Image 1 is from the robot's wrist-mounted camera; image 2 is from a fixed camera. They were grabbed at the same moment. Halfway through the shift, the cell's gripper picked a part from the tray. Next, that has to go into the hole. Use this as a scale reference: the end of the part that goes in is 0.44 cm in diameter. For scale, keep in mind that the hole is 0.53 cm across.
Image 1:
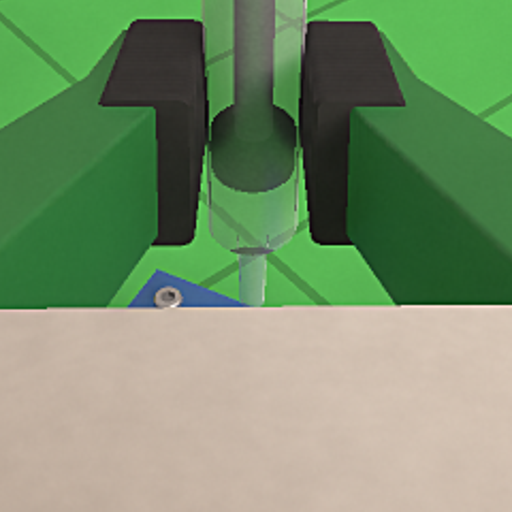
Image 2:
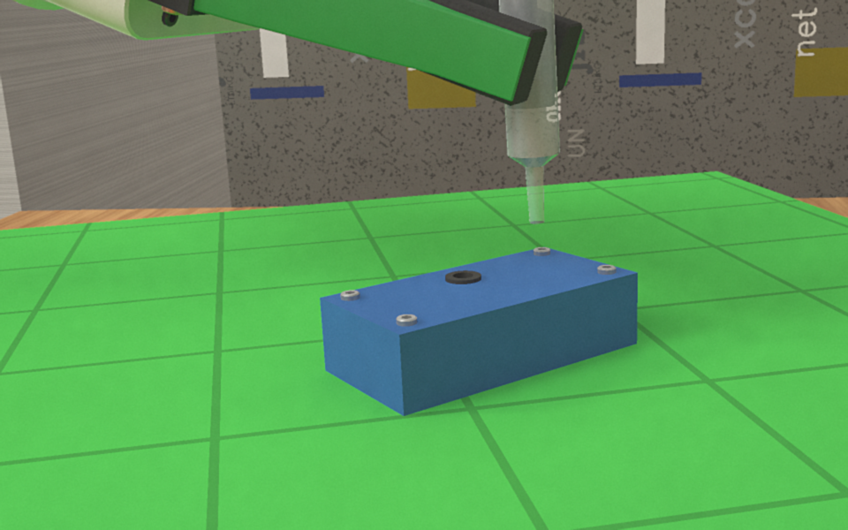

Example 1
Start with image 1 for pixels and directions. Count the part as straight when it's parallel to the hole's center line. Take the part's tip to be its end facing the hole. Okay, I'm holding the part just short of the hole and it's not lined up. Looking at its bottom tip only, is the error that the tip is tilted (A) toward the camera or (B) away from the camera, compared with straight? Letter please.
B
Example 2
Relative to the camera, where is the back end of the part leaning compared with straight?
Toward the camera
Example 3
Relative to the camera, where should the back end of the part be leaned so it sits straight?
Away from the camera
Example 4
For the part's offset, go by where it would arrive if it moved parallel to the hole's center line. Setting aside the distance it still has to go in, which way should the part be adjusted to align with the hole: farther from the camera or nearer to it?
Nearer
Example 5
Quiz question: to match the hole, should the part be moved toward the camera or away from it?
Toward it
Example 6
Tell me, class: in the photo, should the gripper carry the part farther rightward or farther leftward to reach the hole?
It should carry it farther rightward.
